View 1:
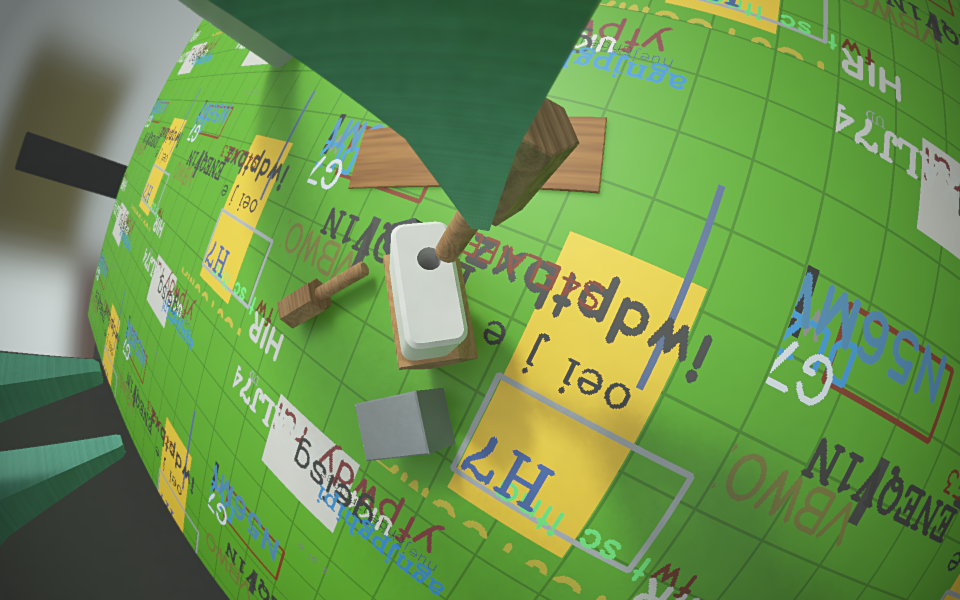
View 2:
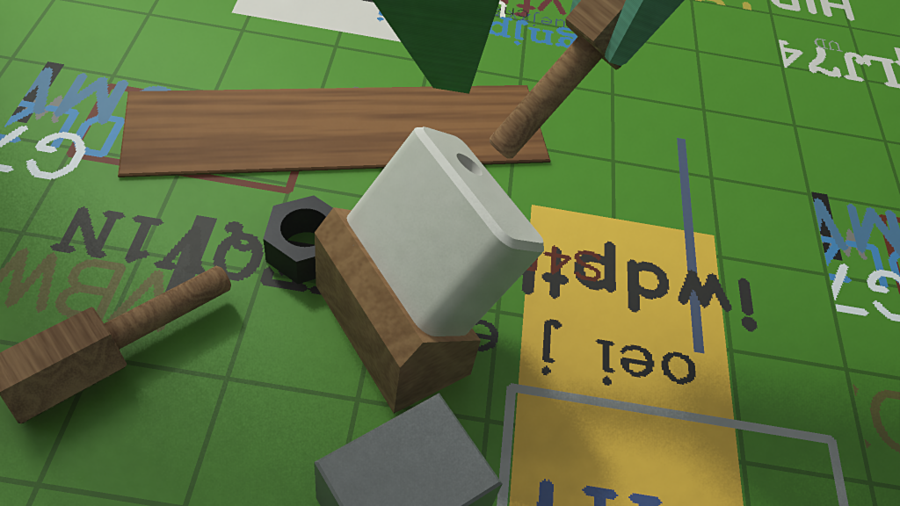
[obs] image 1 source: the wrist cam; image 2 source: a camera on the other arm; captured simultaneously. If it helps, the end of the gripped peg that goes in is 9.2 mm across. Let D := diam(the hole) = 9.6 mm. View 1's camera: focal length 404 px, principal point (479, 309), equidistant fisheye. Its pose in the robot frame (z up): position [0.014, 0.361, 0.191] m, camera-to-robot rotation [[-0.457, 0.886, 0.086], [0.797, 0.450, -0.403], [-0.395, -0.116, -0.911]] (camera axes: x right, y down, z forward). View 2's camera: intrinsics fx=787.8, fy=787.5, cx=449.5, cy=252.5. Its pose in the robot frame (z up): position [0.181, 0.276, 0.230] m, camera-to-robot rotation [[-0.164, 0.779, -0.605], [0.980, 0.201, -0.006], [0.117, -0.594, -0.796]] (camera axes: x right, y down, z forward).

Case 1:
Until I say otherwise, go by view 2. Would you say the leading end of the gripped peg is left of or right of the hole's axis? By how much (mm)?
4 mm right

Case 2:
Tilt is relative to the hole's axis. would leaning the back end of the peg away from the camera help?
no

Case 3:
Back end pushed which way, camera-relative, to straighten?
Toward the camera.

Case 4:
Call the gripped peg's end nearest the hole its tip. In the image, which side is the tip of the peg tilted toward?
Left

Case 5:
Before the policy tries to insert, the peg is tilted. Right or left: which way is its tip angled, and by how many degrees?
Left, 2 degrees

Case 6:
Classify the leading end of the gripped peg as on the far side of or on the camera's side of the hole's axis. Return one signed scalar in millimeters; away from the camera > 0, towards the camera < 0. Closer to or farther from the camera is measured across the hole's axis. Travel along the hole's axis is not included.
4

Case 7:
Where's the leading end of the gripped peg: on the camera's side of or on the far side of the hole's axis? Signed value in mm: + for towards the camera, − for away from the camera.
-4
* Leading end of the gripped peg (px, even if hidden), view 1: (446, 252)
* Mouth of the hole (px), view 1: (429, 258)
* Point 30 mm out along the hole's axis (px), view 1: (439, 224)
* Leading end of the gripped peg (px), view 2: (498, 150)
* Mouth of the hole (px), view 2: (469, 164)
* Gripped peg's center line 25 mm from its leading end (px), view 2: (556, 85)
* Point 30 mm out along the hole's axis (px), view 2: (534, 85)
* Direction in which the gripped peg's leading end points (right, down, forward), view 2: [-0.65, 0.72, 0.24]
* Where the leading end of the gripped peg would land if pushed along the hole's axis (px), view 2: (482, 170)
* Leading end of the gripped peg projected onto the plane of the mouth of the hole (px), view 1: (443, 260)

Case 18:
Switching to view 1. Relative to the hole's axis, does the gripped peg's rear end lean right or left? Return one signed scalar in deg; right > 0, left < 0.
6

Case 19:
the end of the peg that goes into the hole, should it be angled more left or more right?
right
